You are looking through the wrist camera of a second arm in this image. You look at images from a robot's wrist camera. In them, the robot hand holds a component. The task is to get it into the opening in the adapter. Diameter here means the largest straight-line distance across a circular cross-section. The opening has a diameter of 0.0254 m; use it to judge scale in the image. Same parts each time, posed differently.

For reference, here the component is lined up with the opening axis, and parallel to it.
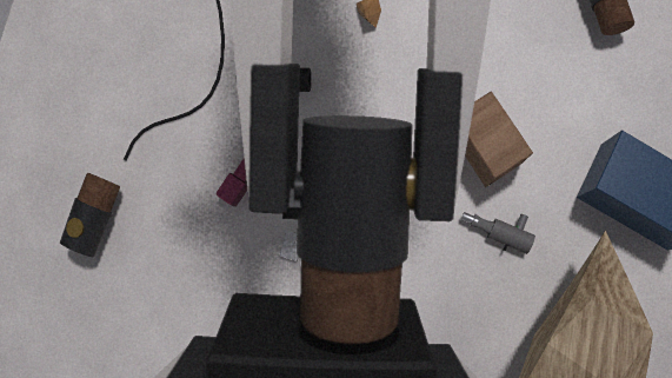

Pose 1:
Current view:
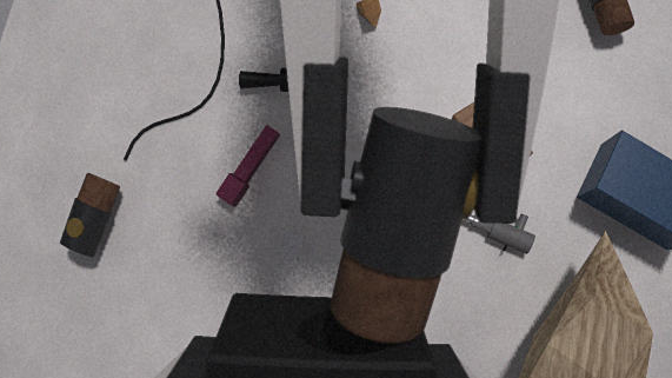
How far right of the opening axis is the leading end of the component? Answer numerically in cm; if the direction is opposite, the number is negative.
0.69
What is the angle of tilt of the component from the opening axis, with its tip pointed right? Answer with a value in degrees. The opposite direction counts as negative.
-10.1

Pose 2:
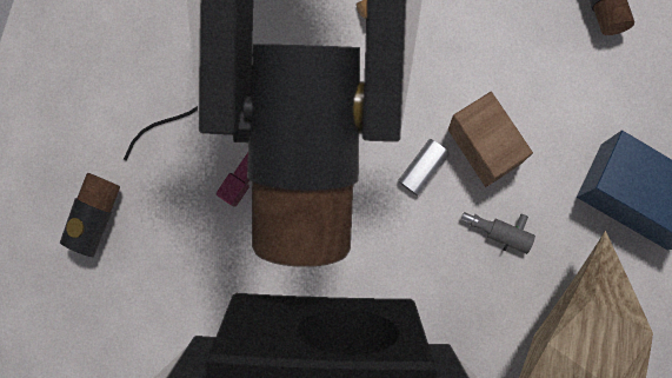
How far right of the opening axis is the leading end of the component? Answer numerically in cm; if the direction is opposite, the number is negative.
-1.23
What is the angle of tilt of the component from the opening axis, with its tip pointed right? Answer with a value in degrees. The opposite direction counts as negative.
0.0

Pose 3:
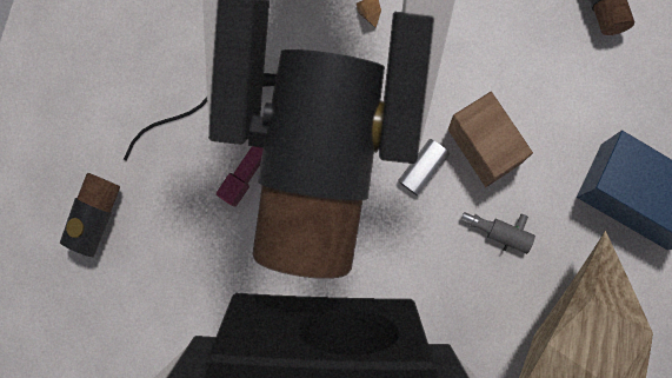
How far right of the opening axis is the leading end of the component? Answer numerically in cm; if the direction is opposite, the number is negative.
-1.20
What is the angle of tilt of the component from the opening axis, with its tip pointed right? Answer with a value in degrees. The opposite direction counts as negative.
-6.7

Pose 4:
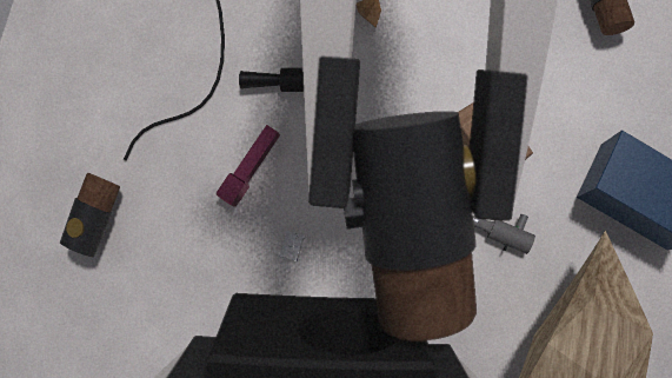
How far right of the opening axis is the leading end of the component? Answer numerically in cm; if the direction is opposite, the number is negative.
1.95
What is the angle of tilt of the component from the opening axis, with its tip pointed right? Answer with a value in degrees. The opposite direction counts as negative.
10.3

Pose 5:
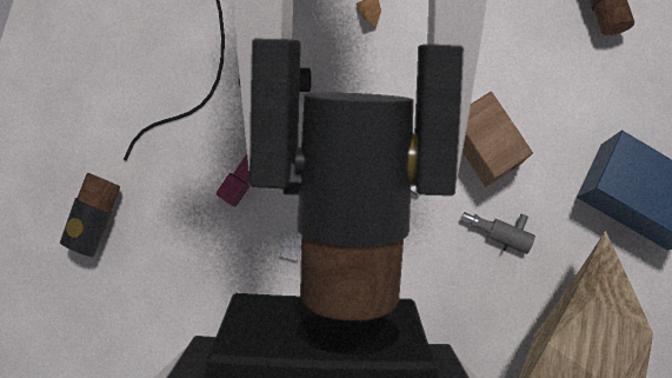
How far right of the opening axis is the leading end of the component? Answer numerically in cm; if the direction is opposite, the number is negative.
-0.01
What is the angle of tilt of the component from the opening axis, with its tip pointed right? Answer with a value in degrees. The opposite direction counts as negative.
-0.2

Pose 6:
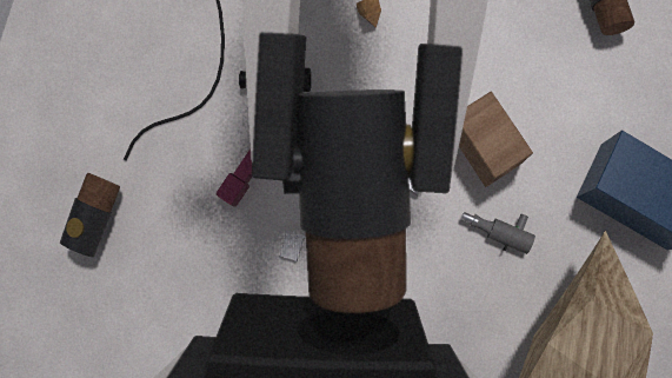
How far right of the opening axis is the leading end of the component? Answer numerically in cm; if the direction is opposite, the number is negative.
0.18
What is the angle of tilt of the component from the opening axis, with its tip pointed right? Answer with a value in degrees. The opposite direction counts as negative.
4.2

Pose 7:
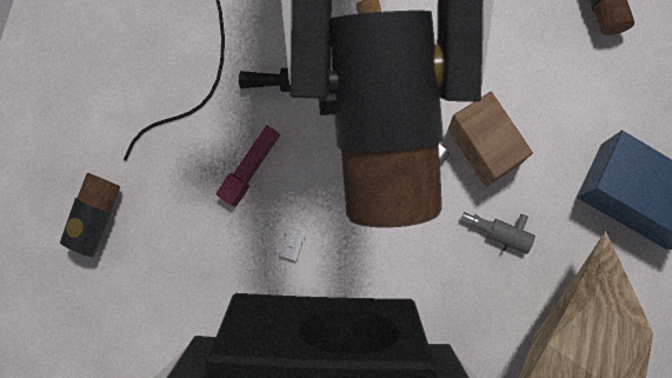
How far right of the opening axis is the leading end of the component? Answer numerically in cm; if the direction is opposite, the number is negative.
0.98
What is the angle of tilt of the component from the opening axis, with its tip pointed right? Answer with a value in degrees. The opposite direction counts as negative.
6.4
